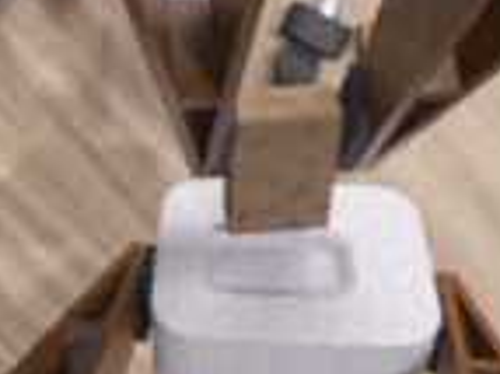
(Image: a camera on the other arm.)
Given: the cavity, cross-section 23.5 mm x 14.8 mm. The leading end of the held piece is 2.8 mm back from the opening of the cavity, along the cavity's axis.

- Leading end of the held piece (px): x=274, y=217
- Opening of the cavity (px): x=275, y=259
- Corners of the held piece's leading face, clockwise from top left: x=225, y=207, x=316, y=200, x=325, y=228, x=231, y=235
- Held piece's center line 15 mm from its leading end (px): x=281, y=145
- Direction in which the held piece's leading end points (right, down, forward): [-0.02, 0.73, 0.68]
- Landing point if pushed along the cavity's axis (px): x=273, y=230
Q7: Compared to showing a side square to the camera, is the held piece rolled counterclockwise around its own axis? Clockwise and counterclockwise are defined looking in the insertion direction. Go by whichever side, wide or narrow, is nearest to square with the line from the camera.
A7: Yes
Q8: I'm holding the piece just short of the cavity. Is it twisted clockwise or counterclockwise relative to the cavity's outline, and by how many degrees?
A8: Counterclockwise, 9 degrees.
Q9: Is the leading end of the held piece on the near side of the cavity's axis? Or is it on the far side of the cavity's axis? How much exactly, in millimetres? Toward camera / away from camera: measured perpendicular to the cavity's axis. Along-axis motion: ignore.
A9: Far side, 7 mm
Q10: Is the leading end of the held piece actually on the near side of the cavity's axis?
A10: No
